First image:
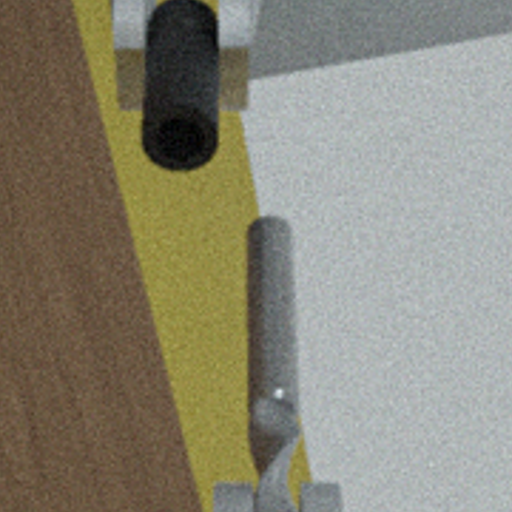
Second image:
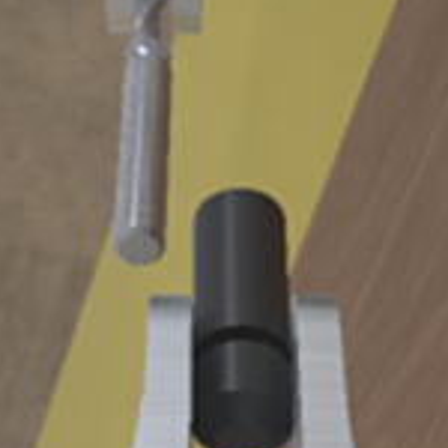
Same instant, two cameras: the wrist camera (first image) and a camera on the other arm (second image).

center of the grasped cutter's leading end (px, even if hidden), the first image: x=269, y=231
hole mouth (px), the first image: x=179, y=139
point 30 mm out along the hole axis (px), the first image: x=173, y=328
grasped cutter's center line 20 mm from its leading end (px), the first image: x=272, y=364
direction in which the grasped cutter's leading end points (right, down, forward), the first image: [-0.01, -0.62, 0.78]
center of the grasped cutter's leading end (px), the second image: x=139, y=249
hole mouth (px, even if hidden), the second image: x=239, y=222
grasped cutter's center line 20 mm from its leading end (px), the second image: x=146, y=110
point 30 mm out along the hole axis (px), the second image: x=236, y=10
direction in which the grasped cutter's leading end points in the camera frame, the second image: [-0.01, 0.59, -0.81]
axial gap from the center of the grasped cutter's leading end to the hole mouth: 5 mm
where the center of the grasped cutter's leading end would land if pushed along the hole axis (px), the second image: x=137, y=289
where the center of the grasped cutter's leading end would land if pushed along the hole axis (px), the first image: x=268, y=203
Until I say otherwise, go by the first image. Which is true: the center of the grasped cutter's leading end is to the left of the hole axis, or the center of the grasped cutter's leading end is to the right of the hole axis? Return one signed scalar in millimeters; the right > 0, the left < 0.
9
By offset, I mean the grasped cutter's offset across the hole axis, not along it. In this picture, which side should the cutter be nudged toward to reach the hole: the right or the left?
It should be nudged toward the left.
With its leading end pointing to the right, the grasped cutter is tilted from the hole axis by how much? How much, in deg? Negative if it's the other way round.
0
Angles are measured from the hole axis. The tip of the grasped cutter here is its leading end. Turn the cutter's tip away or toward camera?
away
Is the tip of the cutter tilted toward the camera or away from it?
toward
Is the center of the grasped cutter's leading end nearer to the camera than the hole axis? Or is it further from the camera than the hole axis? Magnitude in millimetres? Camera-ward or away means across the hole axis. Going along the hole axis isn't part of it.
7 mm further
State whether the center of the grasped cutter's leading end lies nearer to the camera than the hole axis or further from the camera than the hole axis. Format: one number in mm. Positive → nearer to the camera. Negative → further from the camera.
-7
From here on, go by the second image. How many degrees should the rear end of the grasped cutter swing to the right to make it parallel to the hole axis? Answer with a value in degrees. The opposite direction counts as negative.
0
